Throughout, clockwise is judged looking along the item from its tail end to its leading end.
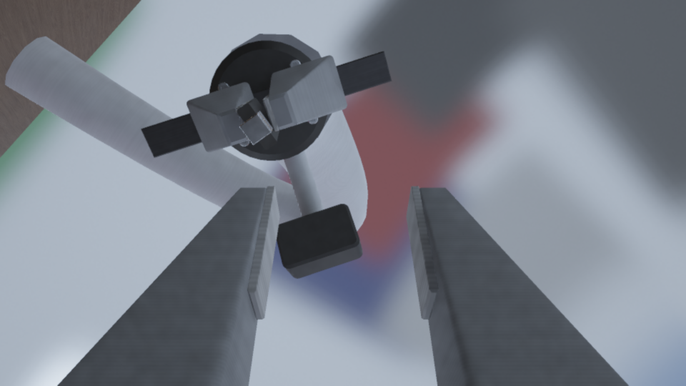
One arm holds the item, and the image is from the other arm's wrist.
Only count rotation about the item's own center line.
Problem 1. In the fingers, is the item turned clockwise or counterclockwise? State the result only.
Clockwise

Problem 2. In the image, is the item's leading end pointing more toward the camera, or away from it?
Toward

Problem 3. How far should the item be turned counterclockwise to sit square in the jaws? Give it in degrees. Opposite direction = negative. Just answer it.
17
